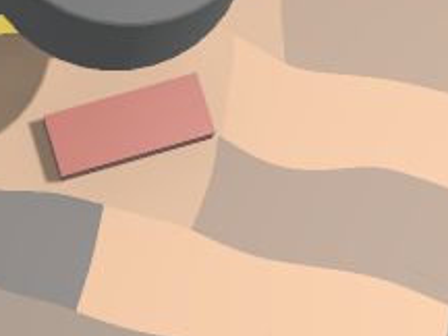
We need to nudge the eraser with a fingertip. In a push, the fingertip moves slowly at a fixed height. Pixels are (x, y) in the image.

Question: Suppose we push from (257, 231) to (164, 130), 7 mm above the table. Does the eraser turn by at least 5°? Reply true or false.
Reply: true
